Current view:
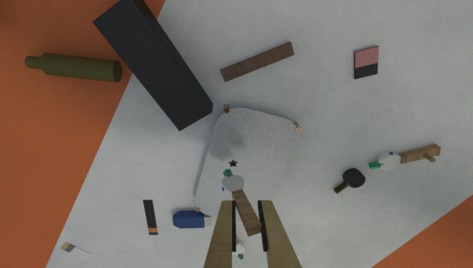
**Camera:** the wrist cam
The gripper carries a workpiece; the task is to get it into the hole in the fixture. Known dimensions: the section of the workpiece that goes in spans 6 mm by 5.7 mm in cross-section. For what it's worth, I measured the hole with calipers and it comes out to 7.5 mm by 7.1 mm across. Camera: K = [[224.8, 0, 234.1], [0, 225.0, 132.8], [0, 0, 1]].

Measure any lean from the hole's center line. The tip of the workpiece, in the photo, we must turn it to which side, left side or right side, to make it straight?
right
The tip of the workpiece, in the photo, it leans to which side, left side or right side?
left
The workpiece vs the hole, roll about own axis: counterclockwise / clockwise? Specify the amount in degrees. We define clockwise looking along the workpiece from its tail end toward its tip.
Can't tell exactly from this view: somewhere between 12 degrees clockwise and 27 degrees counterclockwise. A closer look or another angle would help.
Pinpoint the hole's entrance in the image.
(233, 163)
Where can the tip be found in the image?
(226, 171)
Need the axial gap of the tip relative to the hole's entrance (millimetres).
12.0 mm
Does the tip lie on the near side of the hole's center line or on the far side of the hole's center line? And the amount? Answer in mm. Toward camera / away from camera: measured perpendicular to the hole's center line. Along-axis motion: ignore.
Near side, 1.3 mm
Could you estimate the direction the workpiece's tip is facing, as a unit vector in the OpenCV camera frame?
[-0.31, -0.46, 0.83]
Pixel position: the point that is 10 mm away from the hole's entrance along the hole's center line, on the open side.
(233, 170)
